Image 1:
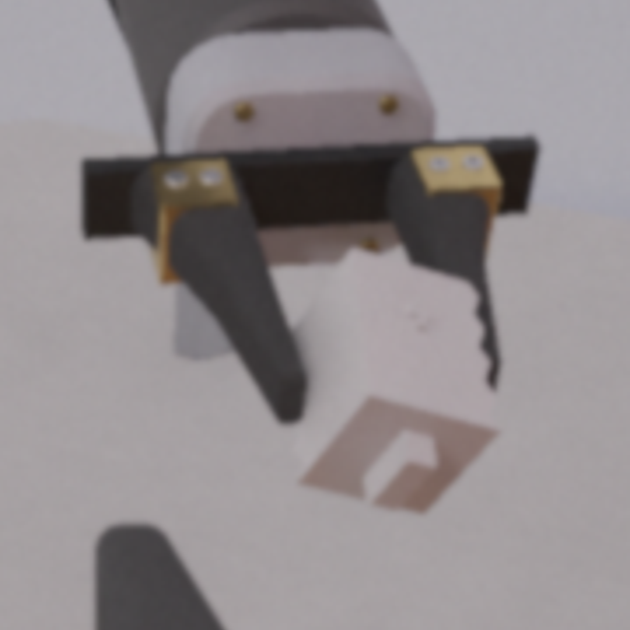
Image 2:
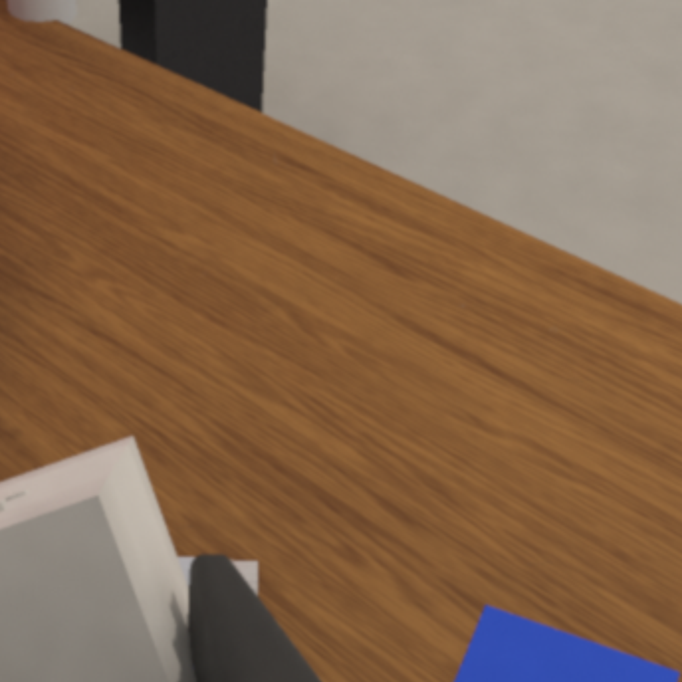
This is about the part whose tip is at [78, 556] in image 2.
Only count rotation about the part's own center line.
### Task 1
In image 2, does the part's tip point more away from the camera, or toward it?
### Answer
away
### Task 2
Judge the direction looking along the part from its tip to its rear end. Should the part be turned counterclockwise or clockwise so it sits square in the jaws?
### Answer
counterclockwise
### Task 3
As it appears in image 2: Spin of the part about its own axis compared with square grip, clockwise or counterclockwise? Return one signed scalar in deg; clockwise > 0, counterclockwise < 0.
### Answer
-20.3
